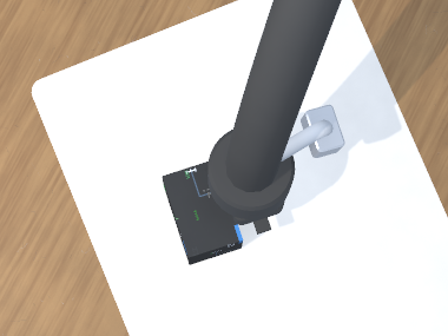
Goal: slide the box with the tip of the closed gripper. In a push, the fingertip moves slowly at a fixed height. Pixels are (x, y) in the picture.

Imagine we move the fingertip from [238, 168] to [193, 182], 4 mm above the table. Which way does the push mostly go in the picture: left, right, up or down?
left

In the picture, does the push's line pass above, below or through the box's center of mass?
Above it

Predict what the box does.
It slides, and turns counterclockwise by about 25° (seen from above).
